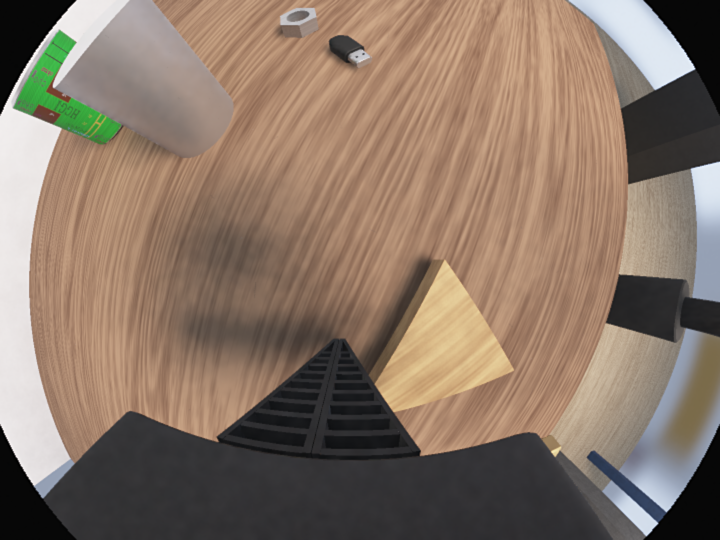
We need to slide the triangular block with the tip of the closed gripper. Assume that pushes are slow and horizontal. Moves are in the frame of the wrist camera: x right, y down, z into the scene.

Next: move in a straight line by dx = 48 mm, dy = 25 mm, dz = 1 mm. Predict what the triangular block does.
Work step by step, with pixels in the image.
The push goes from (339, 346) to (432, 386).
In the image, it goes mostly right.
The center of mass is at (436, 352).
The push's line passes below the center of mass.
Pushing right, below the center of mass, turns it counterclockwise.
Answer: It slides, and turns counterclockwise by about 45° (seen from above).
